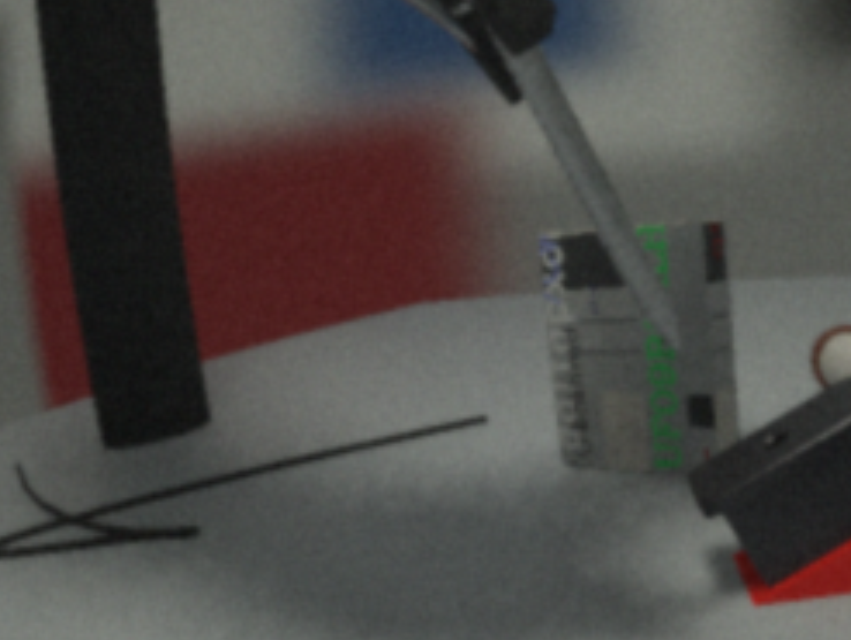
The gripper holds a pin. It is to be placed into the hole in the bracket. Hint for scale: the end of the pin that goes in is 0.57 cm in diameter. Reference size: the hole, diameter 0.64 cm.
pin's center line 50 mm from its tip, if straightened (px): (534, 108)
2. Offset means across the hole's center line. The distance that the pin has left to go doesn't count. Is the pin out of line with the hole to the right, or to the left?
left
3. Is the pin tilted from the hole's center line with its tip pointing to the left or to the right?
left
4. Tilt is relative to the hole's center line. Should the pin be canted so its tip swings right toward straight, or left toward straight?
Right
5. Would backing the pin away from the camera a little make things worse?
No
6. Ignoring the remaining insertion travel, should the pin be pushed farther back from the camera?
Yes.
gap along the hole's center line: 31.1 mm
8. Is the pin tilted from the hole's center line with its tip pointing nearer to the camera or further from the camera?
further
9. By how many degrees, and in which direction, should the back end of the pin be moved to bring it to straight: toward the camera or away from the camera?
18°, away from the camera
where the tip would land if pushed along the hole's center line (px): (765, 494)
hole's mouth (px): (774, 441)
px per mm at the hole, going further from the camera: 1.4
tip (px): (680, 352)
